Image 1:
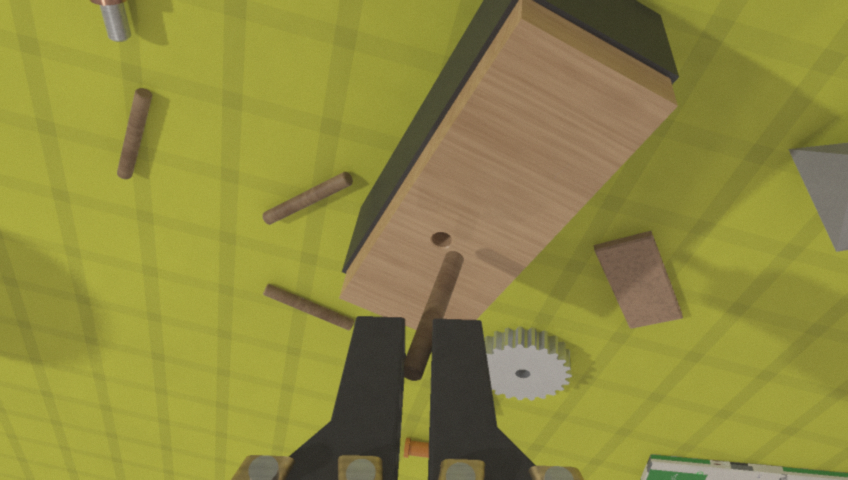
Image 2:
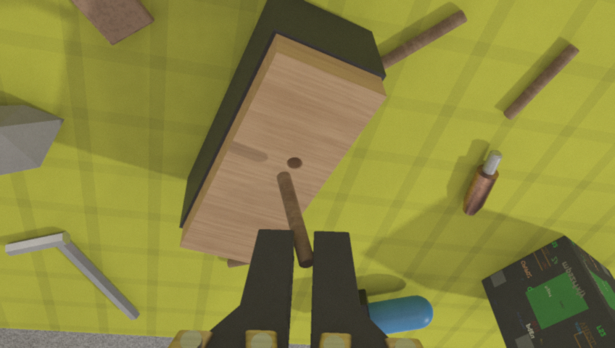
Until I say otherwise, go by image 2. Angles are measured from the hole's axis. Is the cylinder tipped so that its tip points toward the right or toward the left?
Its tip points toward the left.
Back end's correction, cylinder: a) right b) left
b
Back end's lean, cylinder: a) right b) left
a
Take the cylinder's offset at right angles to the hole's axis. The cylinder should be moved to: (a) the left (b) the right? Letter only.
b
